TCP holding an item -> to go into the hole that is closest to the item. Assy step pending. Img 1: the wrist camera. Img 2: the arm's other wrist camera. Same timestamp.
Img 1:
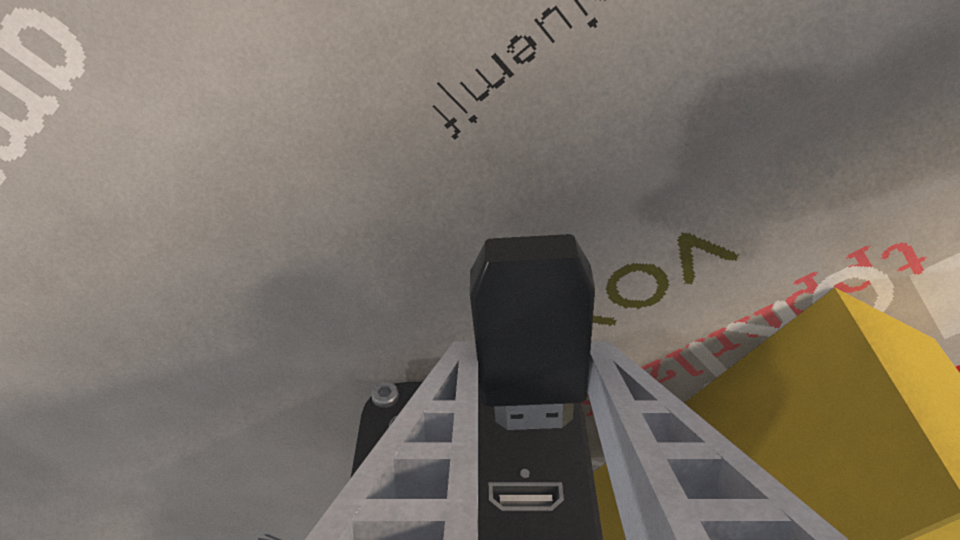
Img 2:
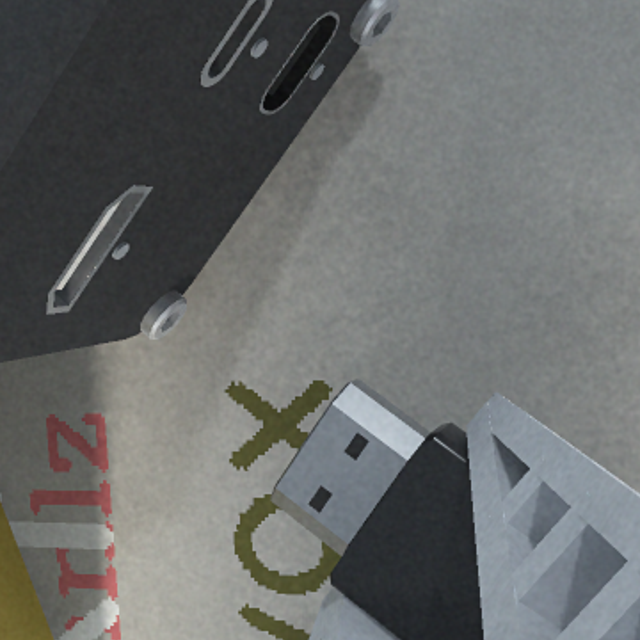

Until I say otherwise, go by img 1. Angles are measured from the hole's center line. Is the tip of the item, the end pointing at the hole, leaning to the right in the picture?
Yes
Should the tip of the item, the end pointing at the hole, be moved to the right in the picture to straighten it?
No
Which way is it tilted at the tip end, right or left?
right
